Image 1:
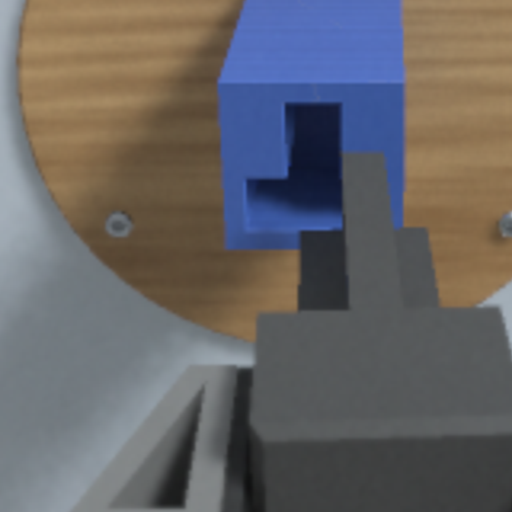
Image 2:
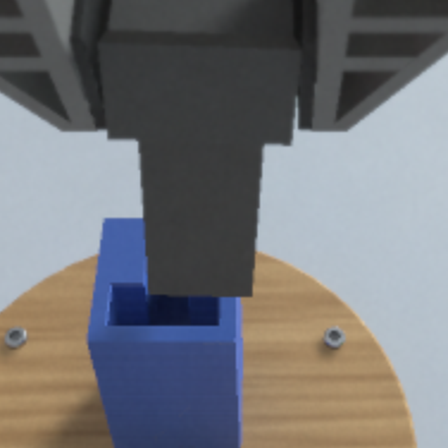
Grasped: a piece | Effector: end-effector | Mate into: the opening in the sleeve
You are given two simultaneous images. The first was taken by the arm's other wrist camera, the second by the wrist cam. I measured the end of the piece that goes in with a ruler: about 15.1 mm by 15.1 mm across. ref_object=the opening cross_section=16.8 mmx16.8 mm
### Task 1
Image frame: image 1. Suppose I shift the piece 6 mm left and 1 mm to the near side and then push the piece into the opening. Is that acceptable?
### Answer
Not yet. Swing the piece's back end 3 degrees left, pivoting on its leading end. Then make that move, and slide it straight in.

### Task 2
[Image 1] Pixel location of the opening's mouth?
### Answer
(313,168)

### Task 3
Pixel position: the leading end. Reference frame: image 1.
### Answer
(362,206)

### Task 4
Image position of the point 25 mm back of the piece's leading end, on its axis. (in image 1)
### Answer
(372,319)

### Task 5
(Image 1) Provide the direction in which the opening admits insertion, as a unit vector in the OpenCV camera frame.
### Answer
[0.00, -0.38, 0.93]

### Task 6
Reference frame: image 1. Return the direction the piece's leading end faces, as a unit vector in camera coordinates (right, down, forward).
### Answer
[-0.05, -0.40, 0.92]

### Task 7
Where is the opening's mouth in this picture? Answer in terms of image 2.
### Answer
(166,276)

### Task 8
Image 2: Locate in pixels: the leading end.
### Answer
(202,254)

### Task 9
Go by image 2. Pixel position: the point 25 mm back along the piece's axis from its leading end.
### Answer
(203,152)

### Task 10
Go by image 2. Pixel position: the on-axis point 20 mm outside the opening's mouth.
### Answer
(156,200)

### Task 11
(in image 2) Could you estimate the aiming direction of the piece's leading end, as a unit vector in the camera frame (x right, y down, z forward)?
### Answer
[-0.05, 0.69, 0.73]

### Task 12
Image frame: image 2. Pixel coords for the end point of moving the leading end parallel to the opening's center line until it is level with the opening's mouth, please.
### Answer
(205,283)

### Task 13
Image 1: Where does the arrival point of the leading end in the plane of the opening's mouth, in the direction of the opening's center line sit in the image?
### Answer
(363,178)

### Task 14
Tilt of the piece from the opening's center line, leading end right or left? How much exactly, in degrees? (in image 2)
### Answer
Left, 3 degrees

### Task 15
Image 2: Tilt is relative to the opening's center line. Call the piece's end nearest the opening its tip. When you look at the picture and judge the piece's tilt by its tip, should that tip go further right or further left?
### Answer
The tip should go further right.
